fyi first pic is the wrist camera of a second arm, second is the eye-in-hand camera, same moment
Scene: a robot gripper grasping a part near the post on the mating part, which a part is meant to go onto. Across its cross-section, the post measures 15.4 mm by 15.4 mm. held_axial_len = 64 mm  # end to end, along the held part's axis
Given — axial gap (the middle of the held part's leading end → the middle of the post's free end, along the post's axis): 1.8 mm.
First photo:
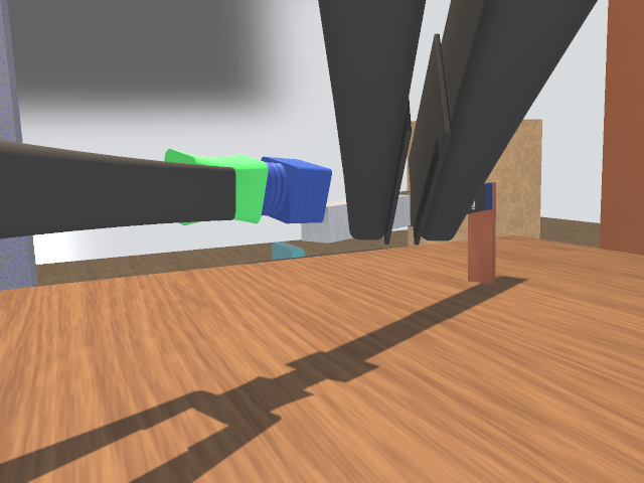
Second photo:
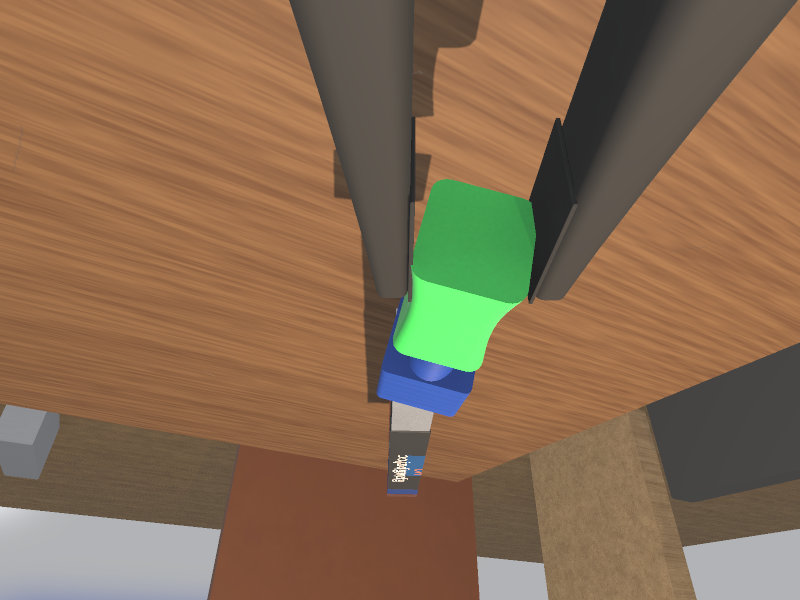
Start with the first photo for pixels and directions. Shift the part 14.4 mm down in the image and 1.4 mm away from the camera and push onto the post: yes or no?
No. Swing the part's rear end 5 deg down in the image and 4 deg towards the camera, pivoting on its leading end. Twist it 13 deg counterclockwise, as seen from its rear end. Then make that move, and push it straight on.
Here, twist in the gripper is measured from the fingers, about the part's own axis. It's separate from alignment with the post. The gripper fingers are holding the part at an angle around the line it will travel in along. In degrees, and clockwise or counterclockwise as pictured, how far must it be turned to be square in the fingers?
13 degrees, counterclockwise
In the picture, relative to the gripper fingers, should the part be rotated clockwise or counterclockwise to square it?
It should be rotated counterclockwise.
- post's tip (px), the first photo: (314, 224)
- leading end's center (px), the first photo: (309, 190)
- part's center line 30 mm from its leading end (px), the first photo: (253, 188)
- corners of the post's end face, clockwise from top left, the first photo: (300, 205), (327, 206), (329, 243), (301, 240)
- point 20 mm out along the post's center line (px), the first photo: (282, 229)
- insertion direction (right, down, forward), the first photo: [0.64, -0.13, 0.76]
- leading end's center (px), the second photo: (423, 370)
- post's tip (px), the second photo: (420, 330)
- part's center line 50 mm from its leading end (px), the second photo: (461, 277)
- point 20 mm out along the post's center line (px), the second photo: (425, 292)
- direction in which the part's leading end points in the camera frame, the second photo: [-0.11, 0.49, 0.86]
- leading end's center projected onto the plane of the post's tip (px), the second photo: (423, 373)
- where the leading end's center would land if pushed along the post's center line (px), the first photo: (312, 190)
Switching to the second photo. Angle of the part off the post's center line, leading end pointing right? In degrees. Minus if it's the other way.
-5
